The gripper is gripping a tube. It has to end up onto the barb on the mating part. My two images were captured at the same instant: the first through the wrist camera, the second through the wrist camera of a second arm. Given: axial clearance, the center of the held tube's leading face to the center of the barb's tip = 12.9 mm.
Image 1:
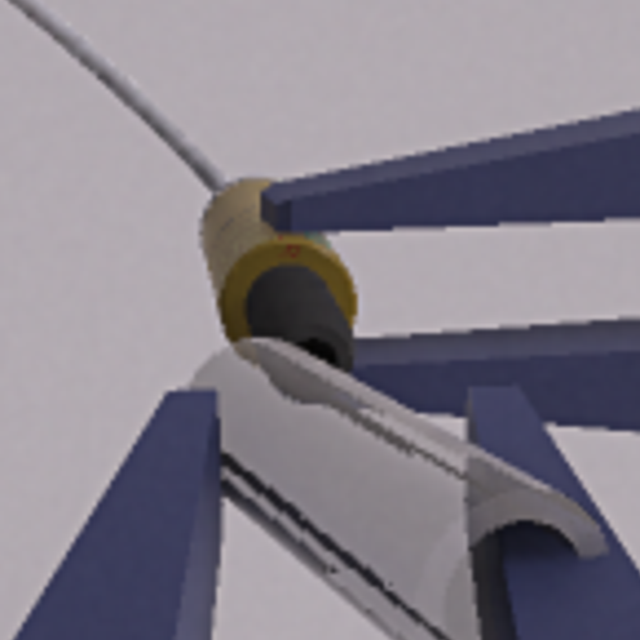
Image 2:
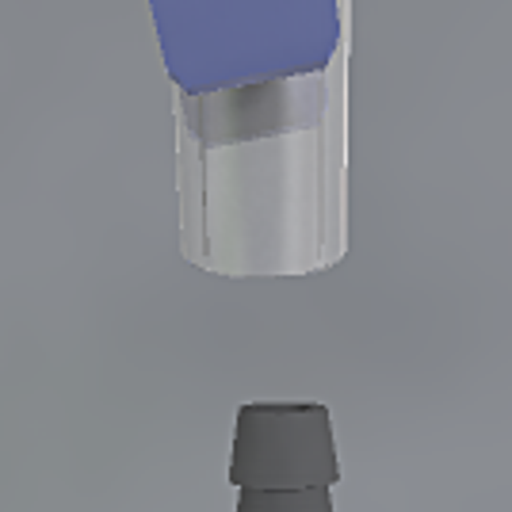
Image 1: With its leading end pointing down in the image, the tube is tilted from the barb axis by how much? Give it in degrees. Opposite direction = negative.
1
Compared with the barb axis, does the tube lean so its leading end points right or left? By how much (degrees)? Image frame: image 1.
16° left
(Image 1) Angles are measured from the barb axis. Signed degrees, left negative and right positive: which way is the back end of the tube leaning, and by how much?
+16°
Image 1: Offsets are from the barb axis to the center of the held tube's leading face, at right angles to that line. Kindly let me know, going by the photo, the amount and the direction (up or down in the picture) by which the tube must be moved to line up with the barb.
Up, 1.6 mm
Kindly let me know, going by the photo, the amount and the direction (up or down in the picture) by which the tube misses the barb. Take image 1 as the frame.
Down, 1.6 mm
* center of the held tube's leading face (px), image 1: (255, 416)
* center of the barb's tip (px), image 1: (313, 363)
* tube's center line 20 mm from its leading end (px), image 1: (341, 477)
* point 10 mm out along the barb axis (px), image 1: (324, 389)
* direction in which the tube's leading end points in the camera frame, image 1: [-0.39, -0.24, 0.89]
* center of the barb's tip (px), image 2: (282, 407)
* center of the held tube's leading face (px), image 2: (263, 252)
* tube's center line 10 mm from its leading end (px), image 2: (261, 135)
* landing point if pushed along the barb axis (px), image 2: (266, 398)
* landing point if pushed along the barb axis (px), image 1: (246, 381)
